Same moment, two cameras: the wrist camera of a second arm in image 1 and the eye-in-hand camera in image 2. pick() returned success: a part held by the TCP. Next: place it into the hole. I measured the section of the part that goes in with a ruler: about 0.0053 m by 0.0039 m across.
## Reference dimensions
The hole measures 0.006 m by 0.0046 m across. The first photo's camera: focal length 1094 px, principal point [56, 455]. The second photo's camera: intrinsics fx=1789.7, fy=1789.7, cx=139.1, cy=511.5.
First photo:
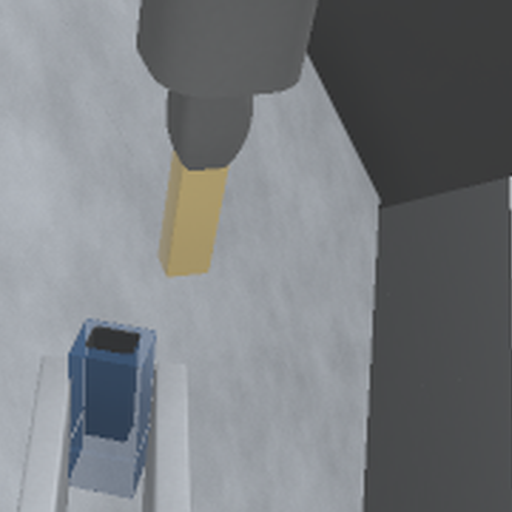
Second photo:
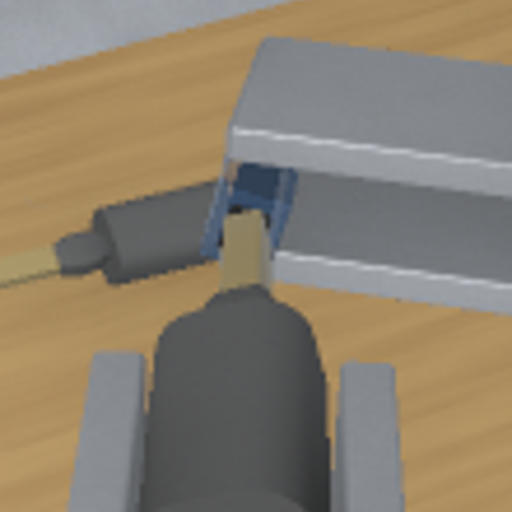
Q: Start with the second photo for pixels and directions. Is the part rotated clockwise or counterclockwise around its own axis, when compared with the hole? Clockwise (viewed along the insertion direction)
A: counterclockwise

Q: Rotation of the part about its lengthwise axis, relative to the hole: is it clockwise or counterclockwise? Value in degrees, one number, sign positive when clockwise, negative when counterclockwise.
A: -30

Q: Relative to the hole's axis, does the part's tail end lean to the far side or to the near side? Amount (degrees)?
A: near side, 4°

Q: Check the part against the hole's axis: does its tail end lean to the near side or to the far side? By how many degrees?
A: near side, 4°

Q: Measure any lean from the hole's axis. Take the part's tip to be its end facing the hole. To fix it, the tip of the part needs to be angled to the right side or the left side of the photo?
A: It needs to be angled to the right side.

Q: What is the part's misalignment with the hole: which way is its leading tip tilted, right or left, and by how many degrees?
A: Left, 5 degrees

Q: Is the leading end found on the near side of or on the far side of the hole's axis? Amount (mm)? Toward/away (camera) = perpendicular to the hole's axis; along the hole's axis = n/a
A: near side, 7.9 mm
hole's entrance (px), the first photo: [113, 340]
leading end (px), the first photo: [182, 265]
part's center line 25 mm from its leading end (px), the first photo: [216, 66]
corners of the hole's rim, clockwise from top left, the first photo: [95, 325], [140, 334], [131, 354], [85, 346]
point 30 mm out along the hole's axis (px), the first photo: [123, 114]
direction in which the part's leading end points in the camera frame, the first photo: [-0.05, 0.68, 0.73]
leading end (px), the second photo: [248, 233]
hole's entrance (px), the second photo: [244, 232]
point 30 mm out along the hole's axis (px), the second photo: [207, 396]
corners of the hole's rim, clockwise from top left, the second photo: [231, 204], [272, 216], [257, 260], [217, 248]
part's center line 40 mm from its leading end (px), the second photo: [237, 467]
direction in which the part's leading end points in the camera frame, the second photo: [0.07, -0.62, 0.78]
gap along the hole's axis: 12.3 mm
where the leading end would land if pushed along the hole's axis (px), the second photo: [262, 172]
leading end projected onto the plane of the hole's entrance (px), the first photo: [174, 349]

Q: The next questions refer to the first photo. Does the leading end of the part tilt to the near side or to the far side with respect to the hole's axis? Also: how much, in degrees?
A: far side, 5°
